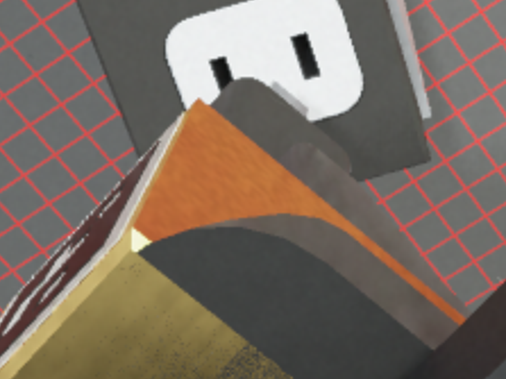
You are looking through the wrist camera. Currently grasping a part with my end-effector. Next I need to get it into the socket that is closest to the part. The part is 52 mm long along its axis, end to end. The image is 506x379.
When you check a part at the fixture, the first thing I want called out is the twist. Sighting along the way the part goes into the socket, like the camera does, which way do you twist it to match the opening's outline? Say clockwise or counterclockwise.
clockwise

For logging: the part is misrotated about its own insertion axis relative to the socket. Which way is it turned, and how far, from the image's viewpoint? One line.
counterclockwise 32 degrees

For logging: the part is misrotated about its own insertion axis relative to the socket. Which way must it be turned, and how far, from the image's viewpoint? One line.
clockwise 32 degrees

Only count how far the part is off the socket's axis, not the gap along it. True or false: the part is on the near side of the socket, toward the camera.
False
